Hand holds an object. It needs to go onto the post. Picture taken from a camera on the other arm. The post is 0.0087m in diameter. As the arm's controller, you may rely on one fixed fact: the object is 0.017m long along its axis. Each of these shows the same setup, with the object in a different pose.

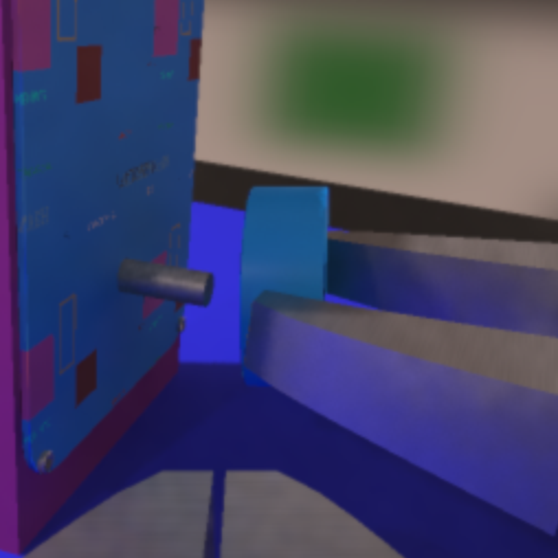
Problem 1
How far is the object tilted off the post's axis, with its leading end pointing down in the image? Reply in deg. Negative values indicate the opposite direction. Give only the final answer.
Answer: 8
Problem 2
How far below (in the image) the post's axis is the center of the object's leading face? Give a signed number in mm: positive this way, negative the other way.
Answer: -2.4
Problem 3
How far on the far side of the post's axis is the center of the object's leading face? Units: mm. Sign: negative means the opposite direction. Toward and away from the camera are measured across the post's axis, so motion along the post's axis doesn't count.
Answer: -0.8
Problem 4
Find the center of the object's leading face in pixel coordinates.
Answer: x=251, y=287

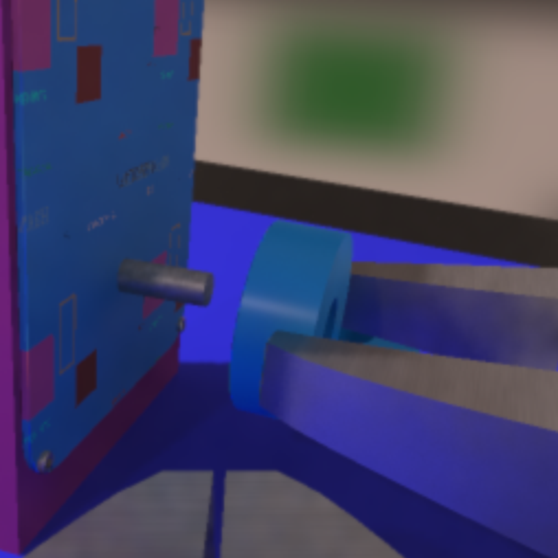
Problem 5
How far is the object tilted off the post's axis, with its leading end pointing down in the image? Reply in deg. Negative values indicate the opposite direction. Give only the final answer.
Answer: -2
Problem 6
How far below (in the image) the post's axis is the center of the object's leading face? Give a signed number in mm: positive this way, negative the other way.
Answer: 4.0
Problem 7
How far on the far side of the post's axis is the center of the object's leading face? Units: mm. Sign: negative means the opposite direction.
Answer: 4.5
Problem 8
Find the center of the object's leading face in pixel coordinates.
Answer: x=260, y=315

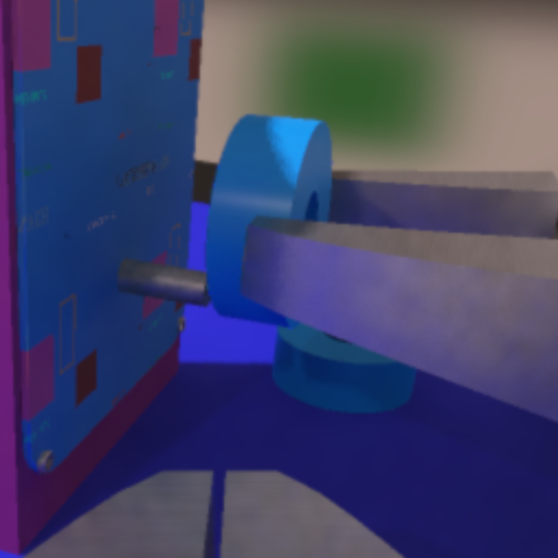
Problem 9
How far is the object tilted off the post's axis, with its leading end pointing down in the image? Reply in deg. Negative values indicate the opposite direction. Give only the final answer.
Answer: 1
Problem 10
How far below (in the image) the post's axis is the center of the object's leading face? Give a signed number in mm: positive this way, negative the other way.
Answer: -18.3
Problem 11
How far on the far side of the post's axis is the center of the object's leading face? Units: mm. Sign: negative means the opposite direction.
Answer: -3.0
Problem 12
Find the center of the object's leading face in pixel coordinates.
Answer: x=238, y=217

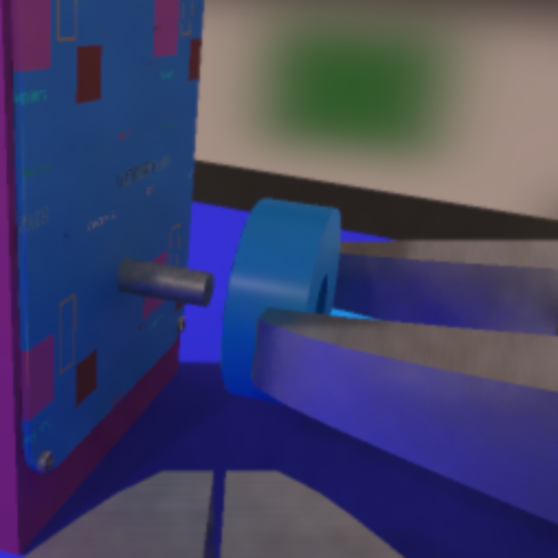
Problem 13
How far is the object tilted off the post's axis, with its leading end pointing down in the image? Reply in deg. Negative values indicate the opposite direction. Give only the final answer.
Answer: 0
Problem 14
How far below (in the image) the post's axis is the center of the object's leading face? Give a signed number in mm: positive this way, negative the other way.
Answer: 0.0
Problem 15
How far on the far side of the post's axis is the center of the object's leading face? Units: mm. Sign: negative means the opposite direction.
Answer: 0.0
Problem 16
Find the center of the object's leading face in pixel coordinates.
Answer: x=249, y=297

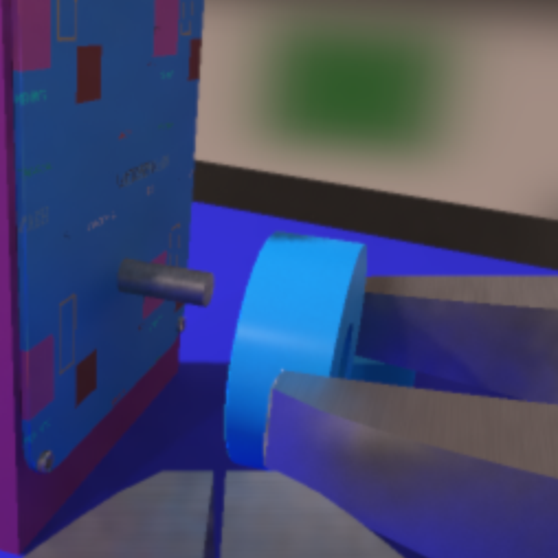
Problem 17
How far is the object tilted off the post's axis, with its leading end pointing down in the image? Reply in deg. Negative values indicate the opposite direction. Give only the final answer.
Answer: 0
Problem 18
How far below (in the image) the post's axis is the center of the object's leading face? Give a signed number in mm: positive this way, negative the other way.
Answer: 10.7
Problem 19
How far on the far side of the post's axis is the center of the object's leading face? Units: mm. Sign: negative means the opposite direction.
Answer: -30.2
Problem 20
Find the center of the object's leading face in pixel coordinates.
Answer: x=258, y=347
